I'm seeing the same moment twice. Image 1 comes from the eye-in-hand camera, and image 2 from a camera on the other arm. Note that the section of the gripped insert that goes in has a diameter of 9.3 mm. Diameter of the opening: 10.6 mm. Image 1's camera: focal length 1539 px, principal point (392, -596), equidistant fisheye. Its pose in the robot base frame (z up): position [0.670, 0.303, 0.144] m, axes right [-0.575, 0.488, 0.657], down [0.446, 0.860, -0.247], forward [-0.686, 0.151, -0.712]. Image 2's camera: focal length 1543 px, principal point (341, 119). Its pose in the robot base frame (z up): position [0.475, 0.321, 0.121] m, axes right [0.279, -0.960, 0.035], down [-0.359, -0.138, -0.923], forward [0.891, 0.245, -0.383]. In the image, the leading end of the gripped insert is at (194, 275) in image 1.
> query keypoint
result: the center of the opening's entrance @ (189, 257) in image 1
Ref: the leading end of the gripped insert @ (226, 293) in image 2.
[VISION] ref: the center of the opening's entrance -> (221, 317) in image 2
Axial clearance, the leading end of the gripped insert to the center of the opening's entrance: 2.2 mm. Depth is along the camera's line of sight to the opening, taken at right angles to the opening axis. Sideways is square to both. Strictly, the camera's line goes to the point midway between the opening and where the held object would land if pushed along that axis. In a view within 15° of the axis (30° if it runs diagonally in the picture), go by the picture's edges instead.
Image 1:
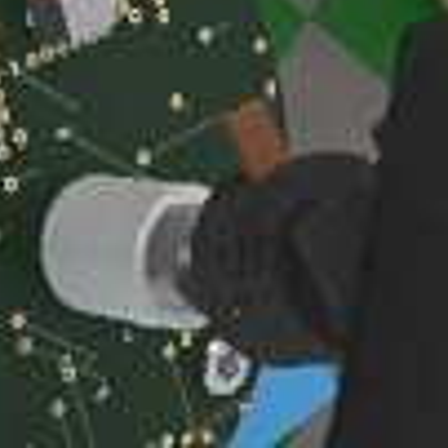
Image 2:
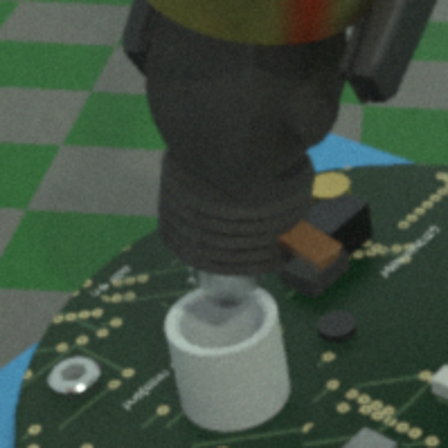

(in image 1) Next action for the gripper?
Swing the gripped insert's tail end 9° toward the bottom of the picture and 10° further from the camera, pivoting on its tip. Move the gripped insert 1.6 mm toward the top of the picture and 1.5 mm further from the camera. Then push it straight in.
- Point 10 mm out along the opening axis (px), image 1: (273, 268)
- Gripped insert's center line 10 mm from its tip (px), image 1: (266, 267)
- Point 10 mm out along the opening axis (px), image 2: (208, 253)
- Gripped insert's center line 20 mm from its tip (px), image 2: (238, 168)
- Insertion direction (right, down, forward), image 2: [0.11, 0.84, 0.53]
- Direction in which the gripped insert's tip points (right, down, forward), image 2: [-0.11, 0.79, 0.61]
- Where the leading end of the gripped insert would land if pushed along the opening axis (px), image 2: (229, 306)
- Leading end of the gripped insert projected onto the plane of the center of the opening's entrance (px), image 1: (176, 272)
